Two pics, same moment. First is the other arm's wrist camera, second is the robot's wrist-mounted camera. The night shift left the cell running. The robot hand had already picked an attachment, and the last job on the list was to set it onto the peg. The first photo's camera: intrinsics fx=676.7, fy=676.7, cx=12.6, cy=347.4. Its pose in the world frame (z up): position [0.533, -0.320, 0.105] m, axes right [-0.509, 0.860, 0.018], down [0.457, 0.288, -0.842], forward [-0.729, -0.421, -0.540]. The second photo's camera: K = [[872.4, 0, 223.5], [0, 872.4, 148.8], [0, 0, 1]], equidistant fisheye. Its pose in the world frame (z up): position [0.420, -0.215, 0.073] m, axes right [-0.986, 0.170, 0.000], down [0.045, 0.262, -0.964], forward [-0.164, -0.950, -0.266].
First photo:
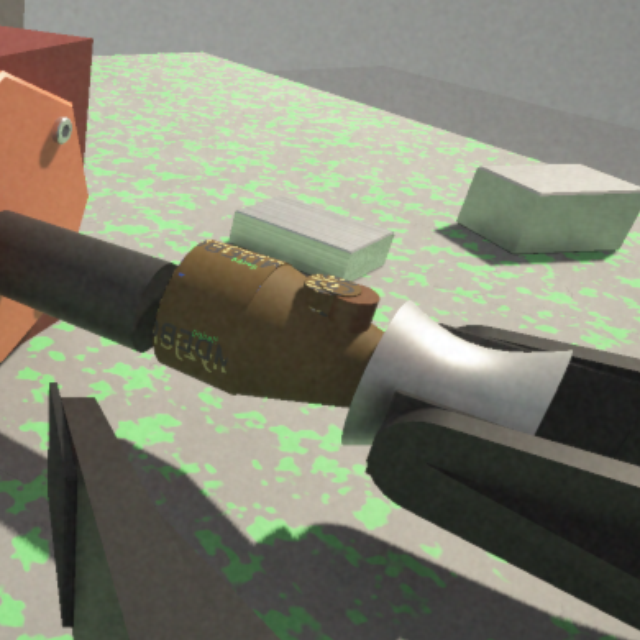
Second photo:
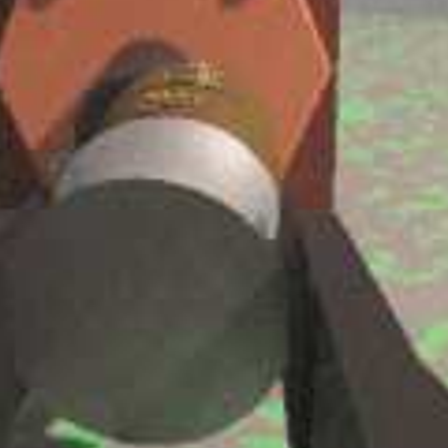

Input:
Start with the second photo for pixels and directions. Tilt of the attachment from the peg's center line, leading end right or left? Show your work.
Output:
Leading end at (189, 148)
50 mm back along its center line: (157, 267)
If it were straight, that would be at (179, 269)
The difference has a component of 21.7 px left
At about 9.08 px/mm, that's 21.7 / 9.08 = 2.4 mm
Its back end leans asin(2.4 / 50) = 3° that way, so its leading end points right
Answer: Right

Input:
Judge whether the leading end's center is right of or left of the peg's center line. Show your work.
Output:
Leading end at (189, 148), peg at (132, 134)
Gap along the axis ≈ 2.7 mm
Pushed straight on, it lands at (189, 144)
Its miss has a component of 57.7 px right
Scale that way ≈ 5.97 px/mm
Offset = 57.7 / 5.97 = 9.7 mm
Answer: Right

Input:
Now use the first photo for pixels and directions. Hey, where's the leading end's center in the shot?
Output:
(188, 303)

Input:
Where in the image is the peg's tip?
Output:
(157, 308)

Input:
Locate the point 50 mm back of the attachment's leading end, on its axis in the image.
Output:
(440, 398)

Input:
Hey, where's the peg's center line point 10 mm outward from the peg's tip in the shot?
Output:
(201, 324)

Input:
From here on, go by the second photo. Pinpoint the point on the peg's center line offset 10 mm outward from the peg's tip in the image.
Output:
(127, 150)

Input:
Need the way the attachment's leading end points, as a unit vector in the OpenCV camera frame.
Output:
[0.03, -0.26, 0.96]

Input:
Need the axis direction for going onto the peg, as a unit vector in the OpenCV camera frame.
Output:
[-0.02, -0.27, 0.96]

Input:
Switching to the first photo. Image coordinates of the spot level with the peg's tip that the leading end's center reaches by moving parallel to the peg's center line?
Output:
(177, 299)

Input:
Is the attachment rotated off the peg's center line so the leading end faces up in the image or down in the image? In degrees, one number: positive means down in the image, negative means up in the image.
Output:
-1

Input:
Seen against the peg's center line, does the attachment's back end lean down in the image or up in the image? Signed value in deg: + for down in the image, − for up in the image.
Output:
1
